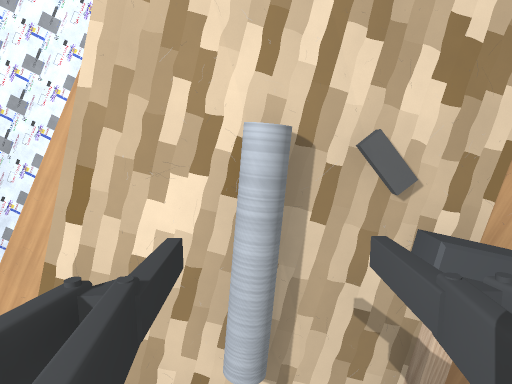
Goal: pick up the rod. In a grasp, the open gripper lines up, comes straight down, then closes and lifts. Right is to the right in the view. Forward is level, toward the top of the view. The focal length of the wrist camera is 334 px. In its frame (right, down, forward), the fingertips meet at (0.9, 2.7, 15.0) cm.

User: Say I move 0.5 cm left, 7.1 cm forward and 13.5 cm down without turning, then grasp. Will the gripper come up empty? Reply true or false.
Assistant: true
